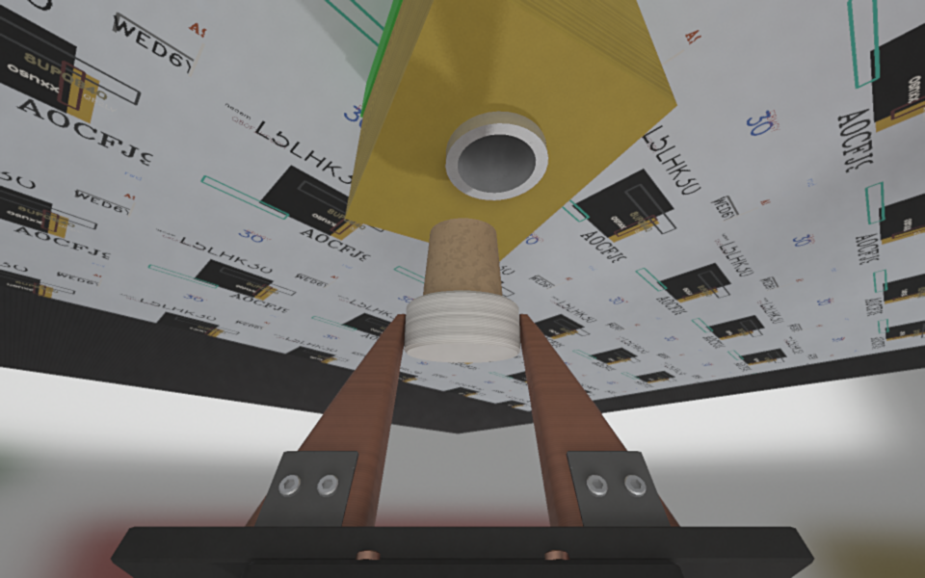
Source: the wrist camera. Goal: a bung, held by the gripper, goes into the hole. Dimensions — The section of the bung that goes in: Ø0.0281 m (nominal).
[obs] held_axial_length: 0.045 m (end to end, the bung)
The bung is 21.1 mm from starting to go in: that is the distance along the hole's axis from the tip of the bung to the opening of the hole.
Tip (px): [463, 234]
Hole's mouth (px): [496, 166]
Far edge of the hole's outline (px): [495, 192]
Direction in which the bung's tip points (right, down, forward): [0.01, -0.94, 0.33]
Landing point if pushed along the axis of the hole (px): [463, 192]
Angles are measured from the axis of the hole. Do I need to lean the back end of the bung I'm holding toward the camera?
Yes.
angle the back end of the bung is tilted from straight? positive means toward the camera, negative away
-8.6°
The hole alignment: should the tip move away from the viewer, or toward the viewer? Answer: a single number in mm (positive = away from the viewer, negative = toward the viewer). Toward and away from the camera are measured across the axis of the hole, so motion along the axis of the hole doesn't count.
-13.3
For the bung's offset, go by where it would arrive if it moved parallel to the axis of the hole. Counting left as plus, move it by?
-13.1 mm
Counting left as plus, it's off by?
13.1 mm
